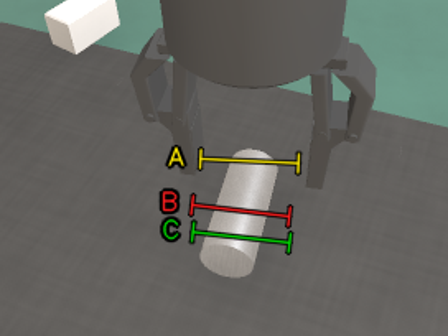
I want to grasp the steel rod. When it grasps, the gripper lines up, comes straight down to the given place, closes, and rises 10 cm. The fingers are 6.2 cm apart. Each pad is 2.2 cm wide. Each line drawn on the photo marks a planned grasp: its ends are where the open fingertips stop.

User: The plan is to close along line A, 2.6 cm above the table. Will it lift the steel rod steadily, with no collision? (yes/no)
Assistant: no
